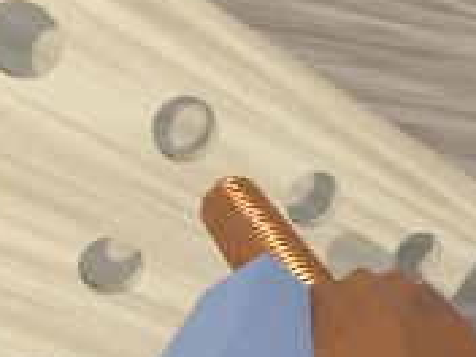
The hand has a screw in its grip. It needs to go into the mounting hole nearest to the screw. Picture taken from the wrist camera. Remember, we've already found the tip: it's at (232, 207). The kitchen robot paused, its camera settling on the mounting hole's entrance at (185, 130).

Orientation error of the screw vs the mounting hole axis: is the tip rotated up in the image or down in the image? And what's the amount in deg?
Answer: 0°
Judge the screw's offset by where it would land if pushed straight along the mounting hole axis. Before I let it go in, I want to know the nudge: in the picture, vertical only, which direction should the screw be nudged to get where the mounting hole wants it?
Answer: Up
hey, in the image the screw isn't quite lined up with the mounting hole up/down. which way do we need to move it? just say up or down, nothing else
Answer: up
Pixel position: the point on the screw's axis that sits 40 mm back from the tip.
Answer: (329, 341)
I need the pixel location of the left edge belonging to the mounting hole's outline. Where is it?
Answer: (152, 134)
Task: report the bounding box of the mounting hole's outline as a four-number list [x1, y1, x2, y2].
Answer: [152, 96, 218, 162]
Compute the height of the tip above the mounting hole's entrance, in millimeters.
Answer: 28.4 mm
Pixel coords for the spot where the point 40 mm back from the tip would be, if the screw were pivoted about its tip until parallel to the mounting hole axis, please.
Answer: (329, 341)
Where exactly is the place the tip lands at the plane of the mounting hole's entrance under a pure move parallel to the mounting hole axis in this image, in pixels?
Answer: (189, 148)
